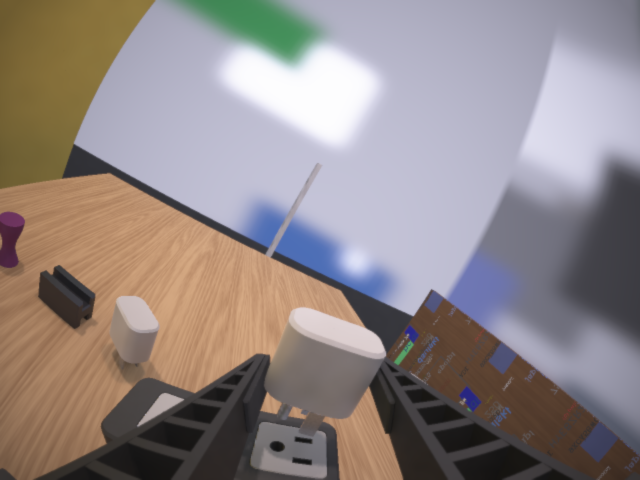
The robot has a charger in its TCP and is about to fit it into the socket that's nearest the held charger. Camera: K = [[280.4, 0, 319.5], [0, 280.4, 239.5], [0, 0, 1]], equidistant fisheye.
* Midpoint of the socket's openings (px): (290, 448)
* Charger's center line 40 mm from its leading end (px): (331, 347)
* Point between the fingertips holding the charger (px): (319, 369)
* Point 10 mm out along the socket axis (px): (294, 434)
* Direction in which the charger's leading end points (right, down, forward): [-0.37, 0.92, 0.10]
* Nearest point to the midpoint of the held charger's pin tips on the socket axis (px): (295, 431)
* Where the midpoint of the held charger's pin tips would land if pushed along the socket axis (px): (290, 438)
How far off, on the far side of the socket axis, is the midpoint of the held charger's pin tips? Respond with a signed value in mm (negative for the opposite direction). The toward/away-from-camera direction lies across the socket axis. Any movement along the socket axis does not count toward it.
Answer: 6.1
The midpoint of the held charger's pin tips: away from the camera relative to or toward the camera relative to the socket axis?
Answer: Away
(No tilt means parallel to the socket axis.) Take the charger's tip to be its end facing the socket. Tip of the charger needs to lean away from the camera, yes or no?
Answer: Yes
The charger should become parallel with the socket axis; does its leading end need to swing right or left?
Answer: Right
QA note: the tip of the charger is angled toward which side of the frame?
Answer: Left
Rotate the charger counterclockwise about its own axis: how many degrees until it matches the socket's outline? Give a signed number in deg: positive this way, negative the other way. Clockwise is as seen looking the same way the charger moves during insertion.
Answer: 1.4
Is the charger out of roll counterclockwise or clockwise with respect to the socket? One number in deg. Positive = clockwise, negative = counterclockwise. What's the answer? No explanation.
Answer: 1.4
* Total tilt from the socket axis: 10.4 deg
